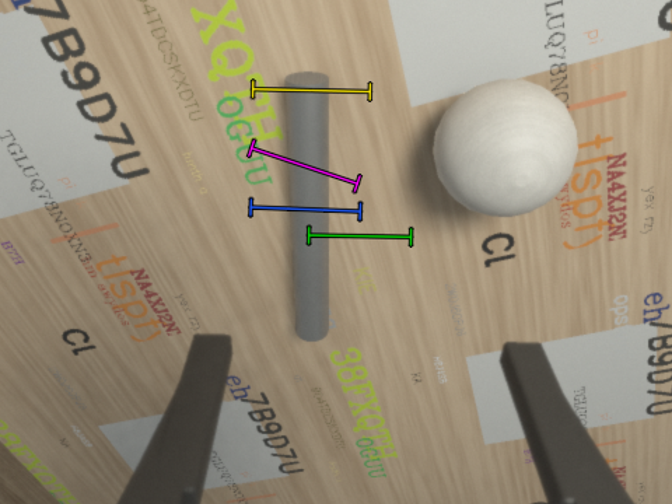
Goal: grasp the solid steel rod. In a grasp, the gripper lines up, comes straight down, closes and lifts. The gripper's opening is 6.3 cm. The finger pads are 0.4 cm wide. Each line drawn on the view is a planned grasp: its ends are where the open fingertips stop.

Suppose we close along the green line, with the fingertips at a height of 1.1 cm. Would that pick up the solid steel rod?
No
